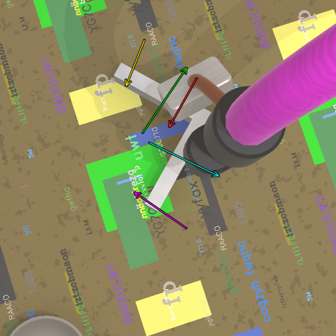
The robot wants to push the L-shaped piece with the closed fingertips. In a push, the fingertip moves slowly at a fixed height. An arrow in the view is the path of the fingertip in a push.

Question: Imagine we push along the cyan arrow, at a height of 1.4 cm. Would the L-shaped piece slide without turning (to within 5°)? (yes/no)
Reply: no
